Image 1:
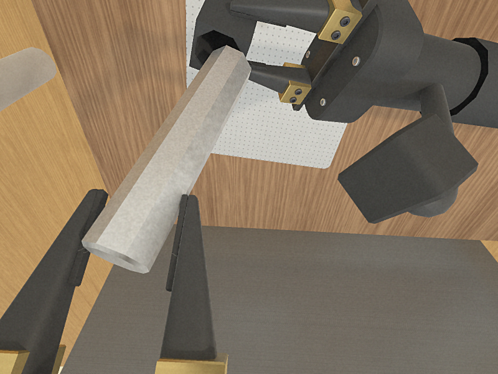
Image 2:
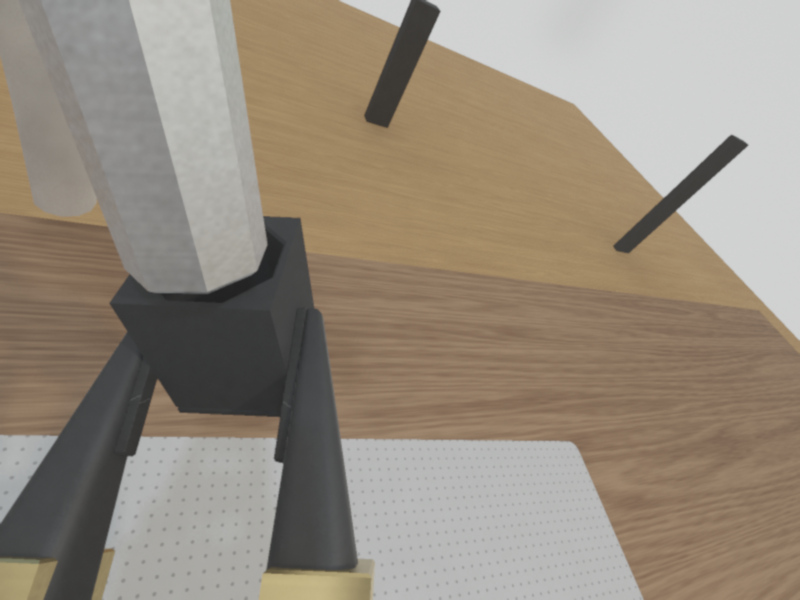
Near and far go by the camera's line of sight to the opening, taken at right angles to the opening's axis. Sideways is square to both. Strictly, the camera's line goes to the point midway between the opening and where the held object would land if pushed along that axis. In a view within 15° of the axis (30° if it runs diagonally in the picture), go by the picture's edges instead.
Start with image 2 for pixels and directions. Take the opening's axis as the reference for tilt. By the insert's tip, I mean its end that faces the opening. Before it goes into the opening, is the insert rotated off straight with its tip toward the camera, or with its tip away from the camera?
It's rotated with its tip toward the camera.

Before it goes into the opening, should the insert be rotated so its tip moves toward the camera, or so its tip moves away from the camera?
It should be rotated so its tip moves away from the camera.

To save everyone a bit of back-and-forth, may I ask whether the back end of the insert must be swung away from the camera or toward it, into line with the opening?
Toward

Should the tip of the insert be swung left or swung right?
It should be swung right.

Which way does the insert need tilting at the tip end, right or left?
Right

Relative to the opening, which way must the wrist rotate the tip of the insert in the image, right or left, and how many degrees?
Right, 5 degrees

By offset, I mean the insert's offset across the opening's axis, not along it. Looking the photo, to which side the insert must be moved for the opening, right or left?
Right

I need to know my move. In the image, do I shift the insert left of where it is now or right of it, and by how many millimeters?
Right of it, 2.8 mm

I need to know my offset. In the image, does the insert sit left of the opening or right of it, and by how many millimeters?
Left of it, 2.8 mm

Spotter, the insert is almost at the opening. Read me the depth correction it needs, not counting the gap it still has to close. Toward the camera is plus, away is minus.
-8.1 mm

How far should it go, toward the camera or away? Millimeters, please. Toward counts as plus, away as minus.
-8.1 mm
